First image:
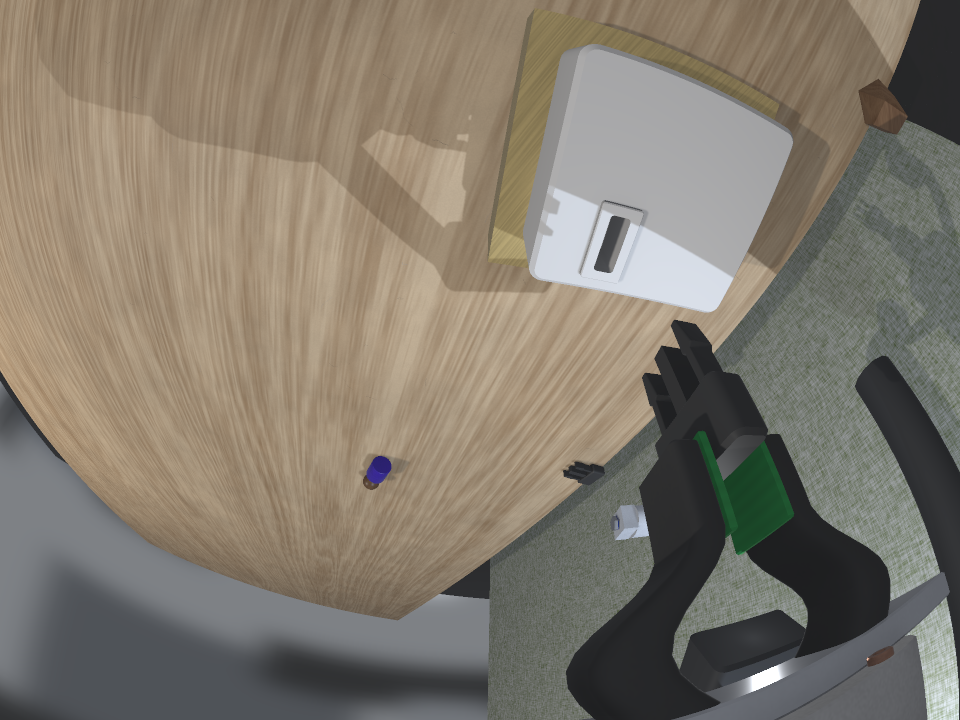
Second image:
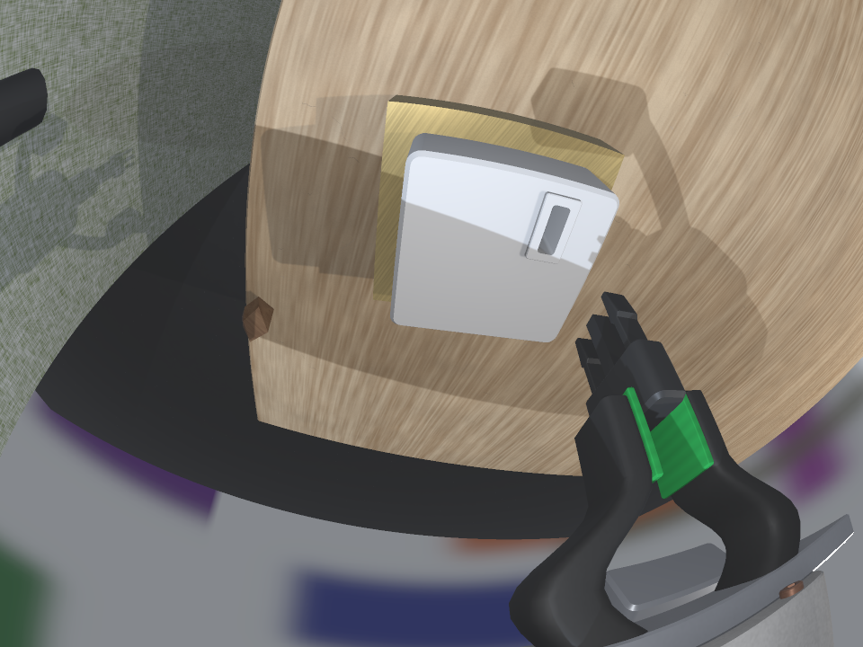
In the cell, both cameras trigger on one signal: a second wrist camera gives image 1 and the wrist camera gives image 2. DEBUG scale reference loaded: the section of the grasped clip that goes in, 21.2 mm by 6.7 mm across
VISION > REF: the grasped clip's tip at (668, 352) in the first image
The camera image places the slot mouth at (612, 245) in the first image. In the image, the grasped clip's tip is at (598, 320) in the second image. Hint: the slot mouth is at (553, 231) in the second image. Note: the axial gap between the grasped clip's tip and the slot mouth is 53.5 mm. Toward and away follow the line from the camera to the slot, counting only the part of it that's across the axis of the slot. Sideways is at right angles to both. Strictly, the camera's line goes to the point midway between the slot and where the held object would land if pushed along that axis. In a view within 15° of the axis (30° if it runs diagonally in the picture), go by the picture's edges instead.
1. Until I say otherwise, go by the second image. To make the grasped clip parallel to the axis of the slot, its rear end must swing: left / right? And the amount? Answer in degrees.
0 degrees

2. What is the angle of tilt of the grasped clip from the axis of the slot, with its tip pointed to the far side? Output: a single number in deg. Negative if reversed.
0

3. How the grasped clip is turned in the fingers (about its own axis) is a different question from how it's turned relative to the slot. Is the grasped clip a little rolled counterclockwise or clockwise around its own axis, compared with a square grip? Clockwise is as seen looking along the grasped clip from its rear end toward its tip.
clockwise

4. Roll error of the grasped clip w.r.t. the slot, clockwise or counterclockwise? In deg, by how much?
0 degrees

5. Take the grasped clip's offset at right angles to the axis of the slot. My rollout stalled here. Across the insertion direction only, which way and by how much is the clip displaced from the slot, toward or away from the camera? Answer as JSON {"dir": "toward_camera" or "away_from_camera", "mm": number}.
{"dir": "toward_camera", "mm": 2.1}

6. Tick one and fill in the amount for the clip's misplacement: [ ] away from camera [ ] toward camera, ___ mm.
Toward camera, 2.1 mm

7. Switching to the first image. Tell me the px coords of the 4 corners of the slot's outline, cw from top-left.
(611, 214), (631, 219), (611, 273), (592, 270)

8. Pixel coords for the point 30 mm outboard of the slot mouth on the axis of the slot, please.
(638, 292)

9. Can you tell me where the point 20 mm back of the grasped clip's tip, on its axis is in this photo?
(696, 416)

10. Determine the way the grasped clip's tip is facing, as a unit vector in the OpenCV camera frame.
[0.02, -0.68, 0.73]

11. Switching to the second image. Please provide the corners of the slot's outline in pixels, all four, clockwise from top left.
(553, 204), (571, 208), (553, 255), (536, 252)

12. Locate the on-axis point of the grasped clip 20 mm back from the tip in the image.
(623, 378)

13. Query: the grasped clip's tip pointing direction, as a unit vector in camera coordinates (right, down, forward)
[0.02, -0.69, 0.72]

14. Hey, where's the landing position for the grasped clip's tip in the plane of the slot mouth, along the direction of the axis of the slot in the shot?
(551, 227)

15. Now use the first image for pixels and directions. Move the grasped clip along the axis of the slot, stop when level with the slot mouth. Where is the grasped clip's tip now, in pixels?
(614, 250)
